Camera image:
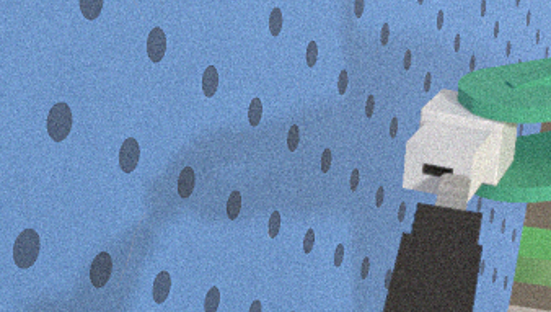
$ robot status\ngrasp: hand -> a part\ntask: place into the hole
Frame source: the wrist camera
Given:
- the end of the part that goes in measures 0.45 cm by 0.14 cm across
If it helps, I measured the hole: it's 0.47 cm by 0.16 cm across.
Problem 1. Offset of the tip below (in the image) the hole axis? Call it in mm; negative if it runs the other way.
0.5
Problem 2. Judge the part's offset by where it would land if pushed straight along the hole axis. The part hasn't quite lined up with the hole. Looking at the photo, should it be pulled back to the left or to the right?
It should be pulled back to the left.
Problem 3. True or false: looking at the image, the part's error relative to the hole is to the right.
True
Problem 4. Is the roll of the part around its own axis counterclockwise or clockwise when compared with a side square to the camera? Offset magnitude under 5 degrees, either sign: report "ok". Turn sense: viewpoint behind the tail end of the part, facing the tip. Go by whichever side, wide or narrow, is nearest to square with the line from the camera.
ok
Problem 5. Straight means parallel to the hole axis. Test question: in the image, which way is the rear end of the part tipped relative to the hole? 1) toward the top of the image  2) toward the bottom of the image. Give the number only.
2
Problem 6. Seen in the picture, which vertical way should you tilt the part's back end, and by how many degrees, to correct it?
Up, 14°
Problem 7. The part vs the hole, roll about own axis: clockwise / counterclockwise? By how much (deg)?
4 degrees clockwise
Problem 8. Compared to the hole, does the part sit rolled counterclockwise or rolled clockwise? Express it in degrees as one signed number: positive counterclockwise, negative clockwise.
-4
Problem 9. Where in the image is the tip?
(456, 177)
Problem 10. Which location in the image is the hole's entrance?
(437, 171)
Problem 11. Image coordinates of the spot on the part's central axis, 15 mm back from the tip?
(444, 237)
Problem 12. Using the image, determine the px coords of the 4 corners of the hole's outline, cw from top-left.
(423, 163), (452, 169), (451, 179), (422, 173)
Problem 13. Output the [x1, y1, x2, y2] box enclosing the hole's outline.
[422, 163, 452, 179]
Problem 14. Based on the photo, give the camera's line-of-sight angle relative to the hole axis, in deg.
26
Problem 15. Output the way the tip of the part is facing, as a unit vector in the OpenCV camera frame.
[0.10, -0.57, 0.81]
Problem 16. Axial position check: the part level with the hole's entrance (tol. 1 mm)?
yes
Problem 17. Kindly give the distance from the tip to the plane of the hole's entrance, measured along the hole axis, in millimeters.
0.6
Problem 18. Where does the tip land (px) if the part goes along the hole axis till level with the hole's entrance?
(457, 176)
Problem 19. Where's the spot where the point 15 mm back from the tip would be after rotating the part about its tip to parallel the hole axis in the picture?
(426, 213)
